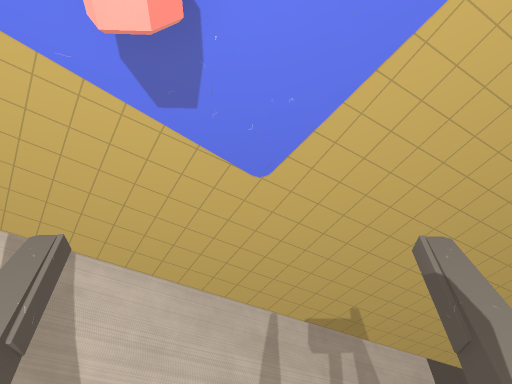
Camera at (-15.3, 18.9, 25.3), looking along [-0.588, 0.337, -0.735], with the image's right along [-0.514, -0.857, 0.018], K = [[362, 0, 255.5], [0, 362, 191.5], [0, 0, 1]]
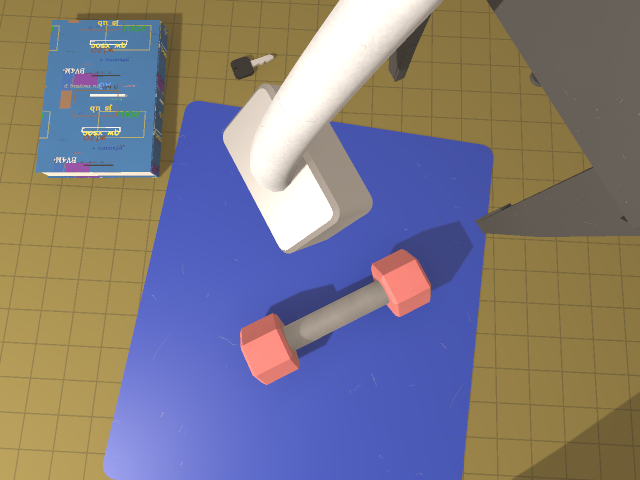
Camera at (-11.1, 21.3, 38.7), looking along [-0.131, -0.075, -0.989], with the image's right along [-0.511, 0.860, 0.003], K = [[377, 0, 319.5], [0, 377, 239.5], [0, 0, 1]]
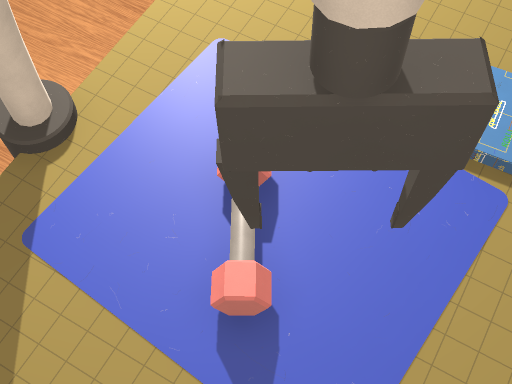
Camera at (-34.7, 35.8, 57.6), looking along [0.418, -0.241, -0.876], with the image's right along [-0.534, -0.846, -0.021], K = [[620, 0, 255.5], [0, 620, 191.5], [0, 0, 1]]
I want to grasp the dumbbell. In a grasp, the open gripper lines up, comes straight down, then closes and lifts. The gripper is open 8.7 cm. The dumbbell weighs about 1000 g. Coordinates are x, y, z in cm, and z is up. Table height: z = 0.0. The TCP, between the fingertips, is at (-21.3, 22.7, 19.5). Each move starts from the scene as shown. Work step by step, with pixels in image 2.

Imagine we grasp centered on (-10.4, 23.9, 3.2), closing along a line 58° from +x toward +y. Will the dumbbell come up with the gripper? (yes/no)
Open fingertips: (318, 277) and (361, 362)
Their height above the table: 3.2 cm
Way in: clear.
The fingers overlap it by 0.4 cm from their tips.
They meet a corner or a slope.
That's too steep for friction to hold.
Answer: no

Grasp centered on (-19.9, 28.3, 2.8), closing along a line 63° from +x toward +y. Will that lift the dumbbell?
Open fingertips: (402, 218) and (454, 294)
Their height above the table: 2.8 cm
Way in: clear.
Between the pads: nothing. They close 1.1 cm to the side of it.
Answer: No.
